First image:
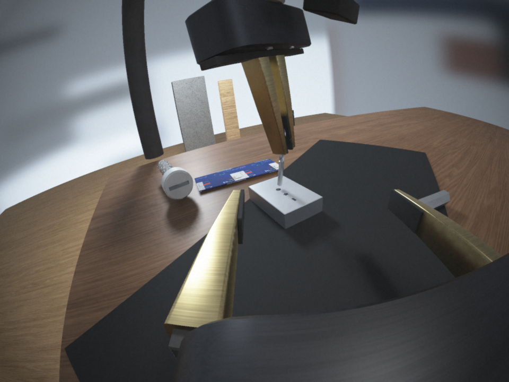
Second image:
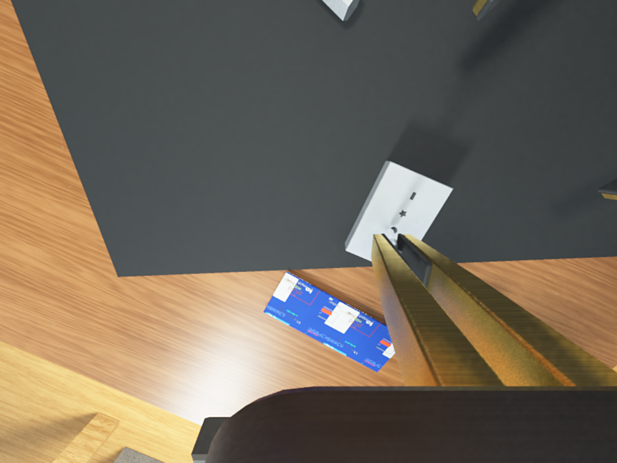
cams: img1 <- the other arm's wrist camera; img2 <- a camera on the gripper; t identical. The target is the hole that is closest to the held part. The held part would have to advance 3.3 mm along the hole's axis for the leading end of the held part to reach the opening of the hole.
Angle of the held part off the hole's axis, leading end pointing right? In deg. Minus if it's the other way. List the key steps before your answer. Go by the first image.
Leading end at (279, 185)
30 mm back along its center line: (281, 156)
If it were straight, that would be at (277, 157)
The difference has a component of 4.5 px right
At about 1.03 px/mm, that's 4.5 / 1.03 = 4.4 mm
Its back end leans asin(4.4 / 30) = 8° that way, so its leading end points left
Answer: -8
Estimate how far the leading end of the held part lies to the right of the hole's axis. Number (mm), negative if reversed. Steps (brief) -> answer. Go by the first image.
Leading end at (279, 185), hole at (278, 189)
Gap along the axis ≈ 3.3 mm
Pushed straight in, it lands at (279, 188)
Its miss has a component of 1.6 px right
Scale that way ≈ 0.98 px/mm
Offset = 1.6 / 0.98 = 1.6 mm
Answer: 1.6
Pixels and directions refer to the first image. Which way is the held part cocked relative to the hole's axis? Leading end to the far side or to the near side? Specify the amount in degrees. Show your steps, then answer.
If it were straight, the held part would be seen about 63° from end-on
It's seen about 68° from end-on
Its back end leans 68 - 63 = 5° to the far side, so its leading end points to the near side
Answer: 5° to the near side
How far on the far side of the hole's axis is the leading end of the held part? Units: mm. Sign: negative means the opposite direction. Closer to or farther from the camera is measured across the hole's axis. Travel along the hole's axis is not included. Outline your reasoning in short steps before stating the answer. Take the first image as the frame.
The first image: leading end at (279, 185), hole at (278, 189)
The second image: leading end at (389, 232), hole at (393, 230)
Let g be the gap along the axis, d the offset away from the first image's camera, and s the offset to the right in the first image
s ≈ 1.6 mm
In the first image it looks 4.1 mm out along the axis: 0.88 g + 0.47 d = 4.1
In the second image it looks -2.6 mm across the axis (right is positive): -1.0 d + 0.07 s = -2.6
Solving: g = 3.2 mm, d = 2.7 mm
Answer: 2.7
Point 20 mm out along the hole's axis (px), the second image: (401, 240)
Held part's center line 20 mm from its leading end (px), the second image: (392, 239)
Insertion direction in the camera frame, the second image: [0.11, -0.31, 0.94]
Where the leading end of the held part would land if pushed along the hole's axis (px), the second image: (388, 230)
